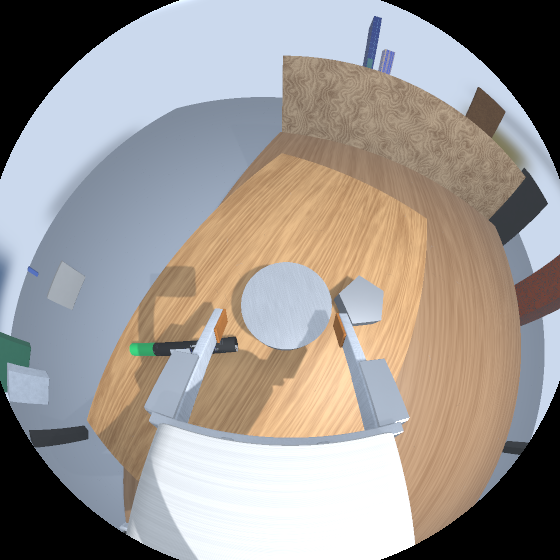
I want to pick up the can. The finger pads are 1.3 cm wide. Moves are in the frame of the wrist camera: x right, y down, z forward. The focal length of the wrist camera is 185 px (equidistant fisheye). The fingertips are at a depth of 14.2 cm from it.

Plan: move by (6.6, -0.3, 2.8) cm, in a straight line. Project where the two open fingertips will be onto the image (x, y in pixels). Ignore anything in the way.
(305, 307) and (385, 307)

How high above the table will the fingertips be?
3.2 cm

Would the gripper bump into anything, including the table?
Yes
